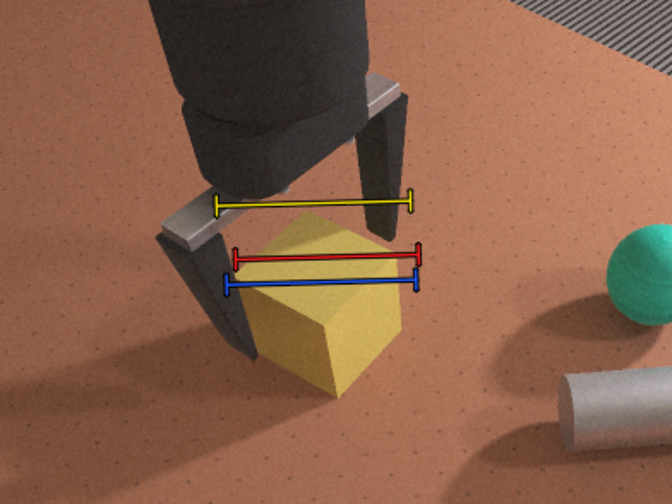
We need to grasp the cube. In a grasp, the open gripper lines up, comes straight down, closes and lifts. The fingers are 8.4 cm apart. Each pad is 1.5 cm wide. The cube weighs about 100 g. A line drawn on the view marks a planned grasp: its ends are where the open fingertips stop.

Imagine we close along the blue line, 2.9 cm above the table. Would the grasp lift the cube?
Yes
